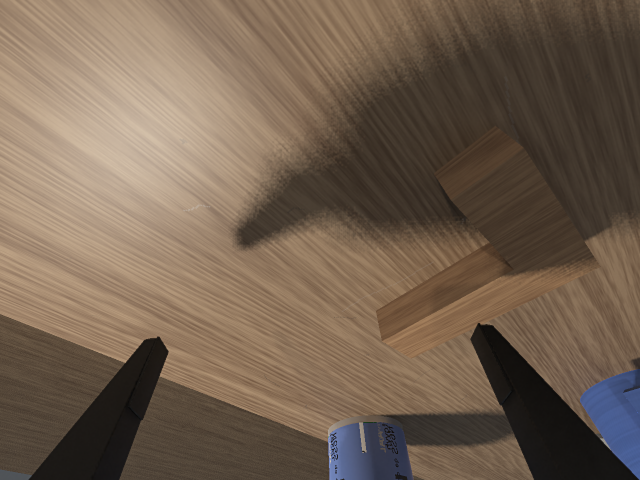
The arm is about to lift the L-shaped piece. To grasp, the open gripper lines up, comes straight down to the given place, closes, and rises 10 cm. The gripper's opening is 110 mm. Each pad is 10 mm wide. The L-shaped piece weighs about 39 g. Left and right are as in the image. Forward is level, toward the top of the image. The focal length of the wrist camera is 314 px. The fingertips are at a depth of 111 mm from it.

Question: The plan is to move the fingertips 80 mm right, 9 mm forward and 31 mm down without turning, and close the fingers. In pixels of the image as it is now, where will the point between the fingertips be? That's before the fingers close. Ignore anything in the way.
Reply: (509, 255)

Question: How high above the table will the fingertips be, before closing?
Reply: 11 mm

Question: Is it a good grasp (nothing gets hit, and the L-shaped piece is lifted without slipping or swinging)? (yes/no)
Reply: yes
